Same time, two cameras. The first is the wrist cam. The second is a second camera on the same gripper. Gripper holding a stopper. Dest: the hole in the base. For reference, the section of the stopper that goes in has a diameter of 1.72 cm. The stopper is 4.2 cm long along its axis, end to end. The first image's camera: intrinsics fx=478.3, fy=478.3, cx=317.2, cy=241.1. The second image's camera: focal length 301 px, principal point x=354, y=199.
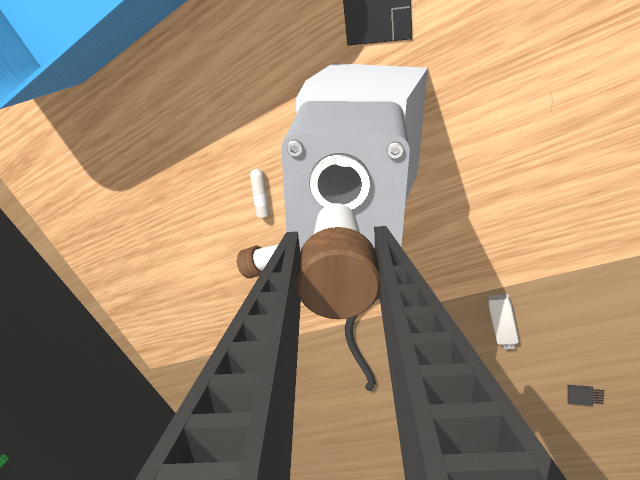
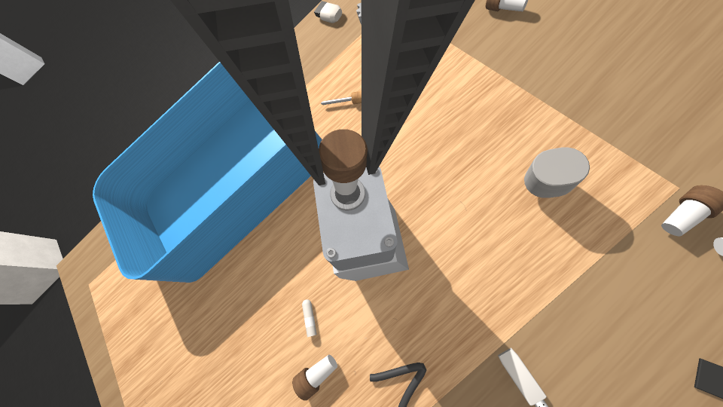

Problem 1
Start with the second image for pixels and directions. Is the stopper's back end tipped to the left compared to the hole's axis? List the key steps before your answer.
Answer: Tip at x=345, y=184
30 mm back along its center line: x=343, y=160
If it were straight, that would be at x=339, y=162
The difference has a component of 4.9 px to the right
At about 1.9 px/mm, that's 4.9 / 1.9 = 2.6 mm
Its back end leans asin(2.6 / 30) = 5° that way, so its tip points to the left
Answer: no

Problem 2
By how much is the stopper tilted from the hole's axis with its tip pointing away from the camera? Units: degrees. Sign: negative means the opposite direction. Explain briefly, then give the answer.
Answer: If it were straight, the stopper would be seen about 24° from end-on
It's seen about 25° from end-on
Its back end leans 25 - 24 = 1° further from the camera, so its tip points nearer to the camera
Answer: -1

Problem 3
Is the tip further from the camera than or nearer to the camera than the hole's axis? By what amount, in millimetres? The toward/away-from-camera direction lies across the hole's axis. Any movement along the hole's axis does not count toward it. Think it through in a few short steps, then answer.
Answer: The second image: tip at x=345, y=184, hole at x=347, y=192
The first image: tip at x=336, y=221, hole at x=339, y=184
Let g be the gap along the axis, d the offset away from the second image's camera, and s the offset to the right in the second image
s ≈ 0.0 mm
In the second image it looks 4.9 mm out along the axis: 0.38 g + 0.92 d = 4.9
In the first image it looks 13.0 mm out along the axis: 0.41 g - 0.89 d - 0.2 s = 13.0
Solving: g = 22.8 mm, d = -4.1 mm
Answer: 4.1 mm nearer
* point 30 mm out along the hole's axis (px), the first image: x=333, y=220
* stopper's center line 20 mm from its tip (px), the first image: x=337, y=249
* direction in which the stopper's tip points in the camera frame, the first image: [0.02, -0.49, 0.87]
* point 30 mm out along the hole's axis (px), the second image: x=342, y=174
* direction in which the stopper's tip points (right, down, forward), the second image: [0.00, 0.38, 0.92]
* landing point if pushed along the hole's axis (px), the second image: x=348, y=197
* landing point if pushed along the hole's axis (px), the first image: x=340, y=194
